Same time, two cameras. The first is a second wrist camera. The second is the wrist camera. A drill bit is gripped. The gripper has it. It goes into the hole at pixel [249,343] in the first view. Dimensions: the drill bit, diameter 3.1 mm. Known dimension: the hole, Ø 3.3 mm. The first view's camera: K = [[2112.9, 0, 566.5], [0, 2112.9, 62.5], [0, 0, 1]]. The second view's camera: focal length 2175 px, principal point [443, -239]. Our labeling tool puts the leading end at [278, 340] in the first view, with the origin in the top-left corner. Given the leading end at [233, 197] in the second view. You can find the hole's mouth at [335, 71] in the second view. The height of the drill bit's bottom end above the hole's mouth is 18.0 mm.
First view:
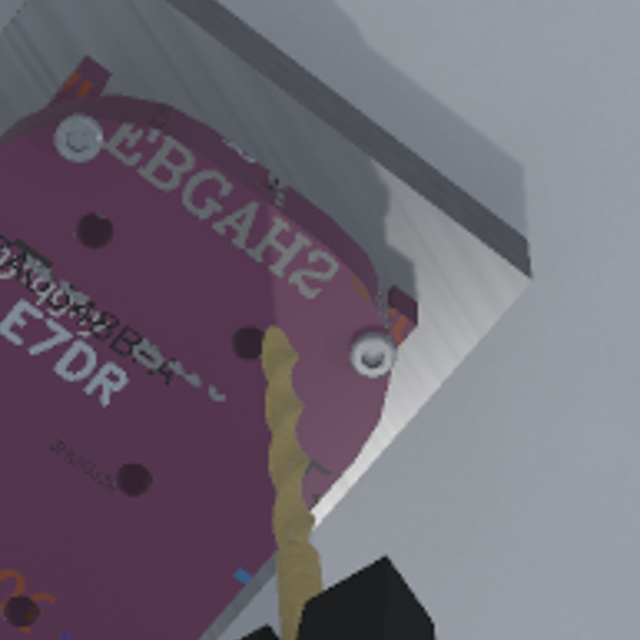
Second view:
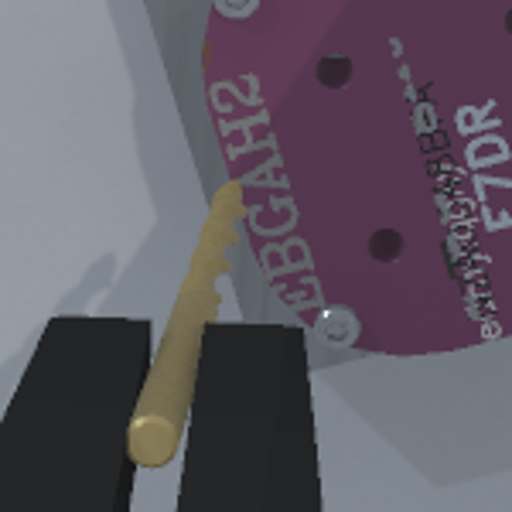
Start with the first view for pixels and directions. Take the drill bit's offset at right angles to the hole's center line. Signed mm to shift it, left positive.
2.4 mm
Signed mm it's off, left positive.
-2.4 mm
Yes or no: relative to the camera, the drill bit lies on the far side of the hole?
No
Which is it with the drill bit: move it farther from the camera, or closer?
Move it farther from the camera, 8.7 mm.
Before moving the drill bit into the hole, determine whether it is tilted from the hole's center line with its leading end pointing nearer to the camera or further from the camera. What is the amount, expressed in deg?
Nearer, 5°
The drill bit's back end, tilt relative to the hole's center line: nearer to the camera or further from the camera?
Further
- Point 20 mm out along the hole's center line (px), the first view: [228, 440]
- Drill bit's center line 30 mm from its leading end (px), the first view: [297, 555]
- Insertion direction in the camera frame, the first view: [-0.06, -0.27, 0.96]
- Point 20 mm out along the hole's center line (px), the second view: [330, 159]
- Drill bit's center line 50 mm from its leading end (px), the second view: [161, 413]
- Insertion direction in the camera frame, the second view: [-0.03, -0.22, 0.98]
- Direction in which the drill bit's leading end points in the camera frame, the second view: [-0.01, -0.05, 1.00]
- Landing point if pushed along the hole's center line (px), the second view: [245, 115]
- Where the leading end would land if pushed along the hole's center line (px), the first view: [293, 261]
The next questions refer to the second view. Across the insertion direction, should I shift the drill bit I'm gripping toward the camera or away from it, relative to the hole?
I should shift it toward the camera.
